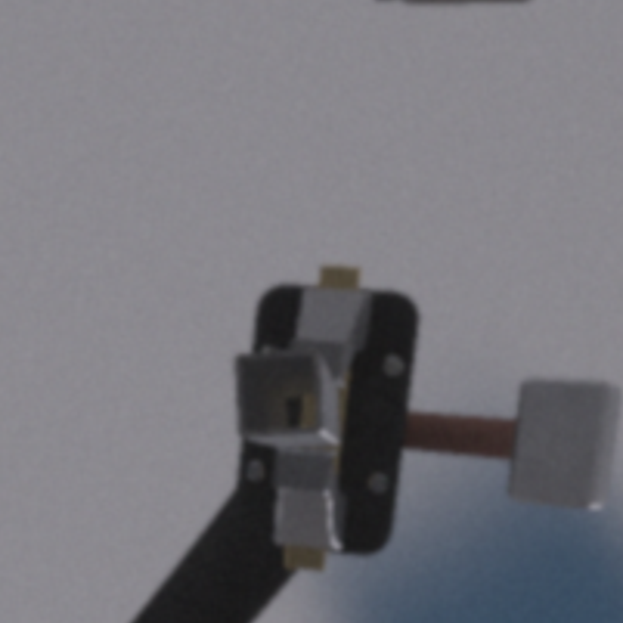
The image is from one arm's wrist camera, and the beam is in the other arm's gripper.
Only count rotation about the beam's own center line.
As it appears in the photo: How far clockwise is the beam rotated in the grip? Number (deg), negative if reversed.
-9

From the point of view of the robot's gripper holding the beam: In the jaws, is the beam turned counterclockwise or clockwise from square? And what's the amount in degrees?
clockwise, 9 deg
